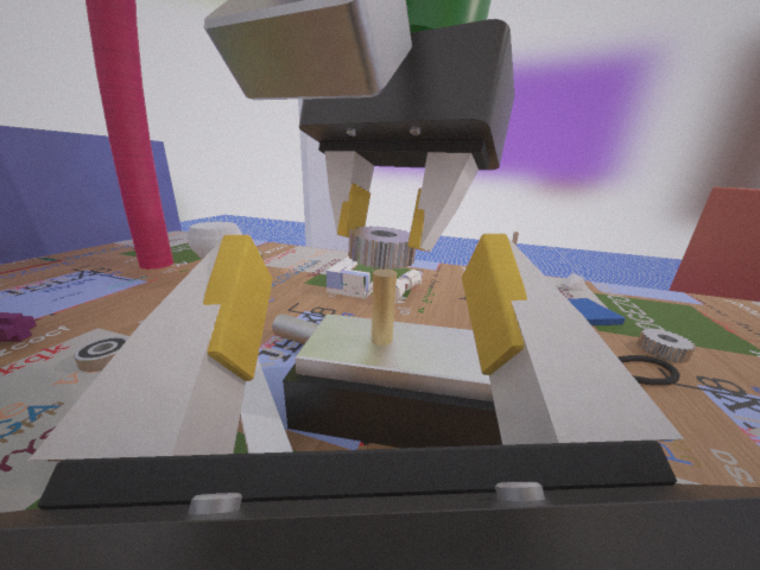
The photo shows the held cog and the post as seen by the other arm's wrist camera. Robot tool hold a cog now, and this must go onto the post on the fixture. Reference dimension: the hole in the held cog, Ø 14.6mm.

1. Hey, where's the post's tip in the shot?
(384, 272)
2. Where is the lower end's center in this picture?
(381, 257)
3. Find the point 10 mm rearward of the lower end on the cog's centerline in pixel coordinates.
(383, 240)
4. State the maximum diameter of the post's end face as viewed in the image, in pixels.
24 px
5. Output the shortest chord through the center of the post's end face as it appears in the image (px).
8 px
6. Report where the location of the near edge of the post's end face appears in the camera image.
(384, 276)
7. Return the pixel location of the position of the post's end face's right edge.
(396, 273)
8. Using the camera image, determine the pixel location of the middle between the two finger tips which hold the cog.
(382, 243)
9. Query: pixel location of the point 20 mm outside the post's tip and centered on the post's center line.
(386, 238)
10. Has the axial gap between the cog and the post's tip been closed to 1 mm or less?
no
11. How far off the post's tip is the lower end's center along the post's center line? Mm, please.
8.8 mm
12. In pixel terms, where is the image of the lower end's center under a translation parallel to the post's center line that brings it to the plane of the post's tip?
(380, 272)
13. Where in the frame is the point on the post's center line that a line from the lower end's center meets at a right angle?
(385, 258)
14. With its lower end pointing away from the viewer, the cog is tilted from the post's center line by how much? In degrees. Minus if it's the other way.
1.7
